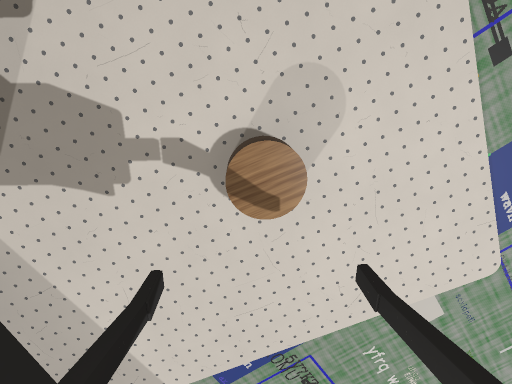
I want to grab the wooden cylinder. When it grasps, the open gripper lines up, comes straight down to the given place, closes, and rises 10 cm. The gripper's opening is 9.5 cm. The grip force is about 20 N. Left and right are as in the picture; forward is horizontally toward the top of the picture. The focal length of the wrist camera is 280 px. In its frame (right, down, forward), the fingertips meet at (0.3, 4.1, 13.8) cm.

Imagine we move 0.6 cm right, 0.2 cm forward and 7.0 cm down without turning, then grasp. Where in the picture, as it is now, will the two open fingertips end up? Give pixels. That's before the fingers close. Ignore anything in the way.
(196, 216) and (327, 213)

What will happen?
A finger catches its edge, and pushes it aside.

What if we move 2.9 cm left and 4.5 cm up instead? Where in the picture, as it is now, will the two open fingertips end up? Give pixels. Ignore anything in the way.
(37, 365) and (324, 352)

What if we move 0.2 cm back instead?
(163, 281) and (355, 275)

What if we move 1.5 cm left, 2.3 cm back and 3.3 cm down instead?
(157, 278) and (309, 273)

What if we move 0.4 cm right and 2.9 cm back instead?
(176, 326) and (356, 319)

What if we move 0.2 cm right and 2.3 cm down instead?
(177, 253) and (343, 249)

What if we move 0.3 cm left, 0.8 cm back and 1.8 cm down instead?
(167, 270) and (336, 265)

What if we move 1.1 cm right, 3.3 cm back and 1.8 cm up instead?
(185, 361) and (384, 352)
